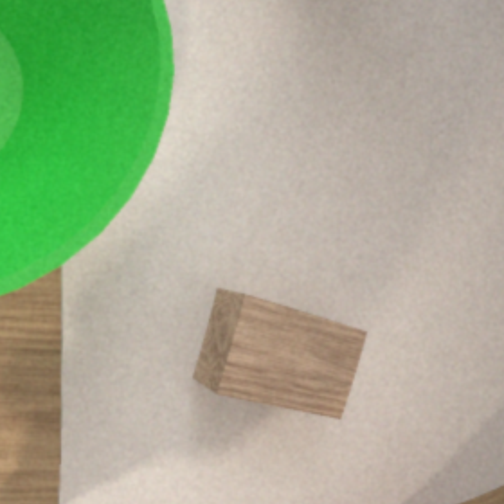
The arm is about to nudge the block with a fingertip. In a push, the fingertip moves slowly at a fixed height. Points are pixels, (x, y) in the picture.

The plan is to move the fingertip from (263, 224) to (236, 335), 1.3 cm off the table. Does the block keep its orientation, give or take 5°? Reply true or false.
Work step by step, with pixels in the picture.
In the picture, it goes mostly down.
The center of mass is at (283, 355). Projected to the push's height, it's at (288, 357).
The push's line passes left of the center of mass.
Pushing down, left of the center of mass, turns it counterclockwise.
Answer: false
